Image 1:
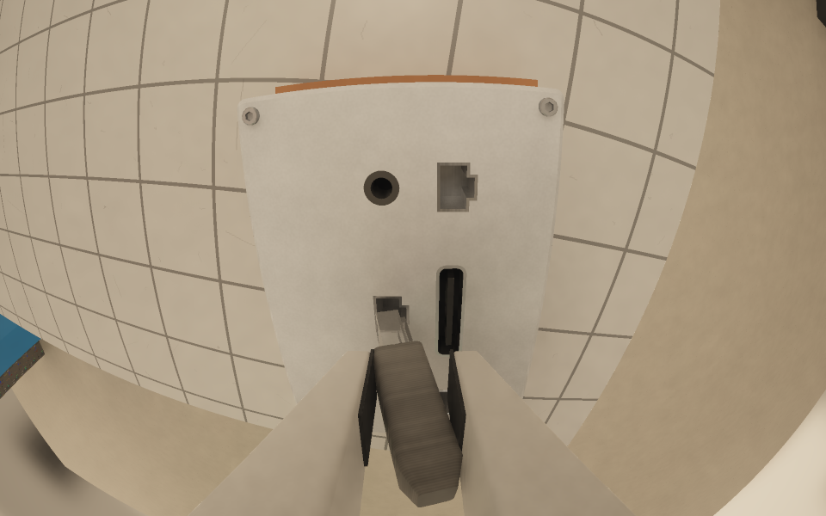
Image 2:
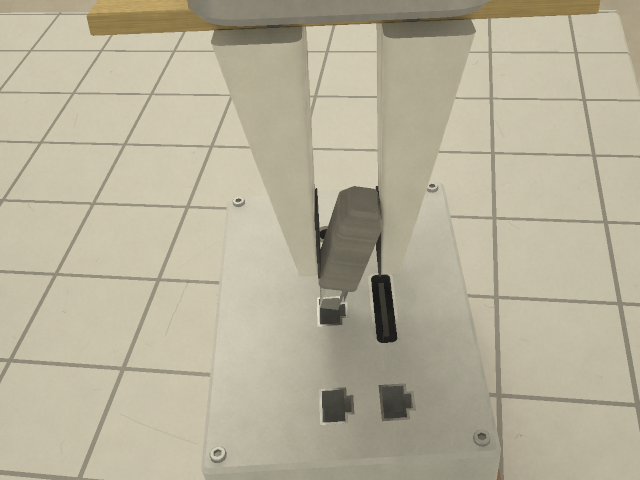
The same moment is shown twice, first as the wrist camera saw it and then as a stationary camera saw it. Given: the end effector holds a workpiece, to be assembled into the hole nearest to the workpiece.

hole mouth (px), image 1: (388, 314)
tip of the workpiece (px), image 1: (387, 324)
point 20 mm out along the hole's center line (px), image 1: (381, 354)
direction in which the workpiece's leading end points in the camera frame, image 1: [-0.23, -0.54, 0.81]
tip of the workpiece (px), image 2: (328, 295)
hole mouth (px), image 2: (329, 311)
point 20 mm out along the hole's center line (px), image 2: (325, 273)
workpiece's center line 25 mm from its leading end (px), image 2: (343, 255)
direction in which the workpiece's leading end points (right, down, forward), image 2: [-0.19, 0.59, 0.78]
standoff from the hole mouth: 7.2 mm
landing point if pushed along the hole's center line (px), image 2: (330, 308)
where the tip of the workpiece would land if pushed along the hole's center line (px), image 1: (389, 312)
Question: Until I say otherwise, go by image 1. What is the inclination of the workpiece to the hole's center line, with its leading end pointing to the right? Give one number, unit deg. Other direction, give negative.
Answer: -17
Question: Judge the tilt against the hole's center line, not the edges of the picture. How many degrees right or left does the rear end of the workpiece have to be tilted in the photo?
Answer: 17° left.
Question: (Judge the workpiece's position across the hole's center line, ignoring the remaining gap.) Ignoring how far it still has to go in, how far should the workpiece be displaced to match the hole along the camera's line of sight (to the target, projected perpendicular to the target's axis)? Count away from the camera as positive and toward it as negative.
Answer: +1.1 mm
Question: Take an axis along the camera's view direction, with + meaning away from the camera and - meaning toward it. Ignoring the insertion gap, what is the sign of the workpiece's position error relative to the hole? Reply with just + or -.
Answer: -
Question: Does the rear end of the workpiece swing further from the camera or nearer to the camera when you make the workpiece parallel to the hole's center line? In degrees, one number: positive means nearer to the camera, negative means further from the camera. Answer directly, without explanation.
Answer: +7
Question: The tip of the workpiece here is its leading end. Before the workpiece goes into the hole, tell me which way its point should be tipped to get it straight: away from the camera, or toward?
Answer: Away
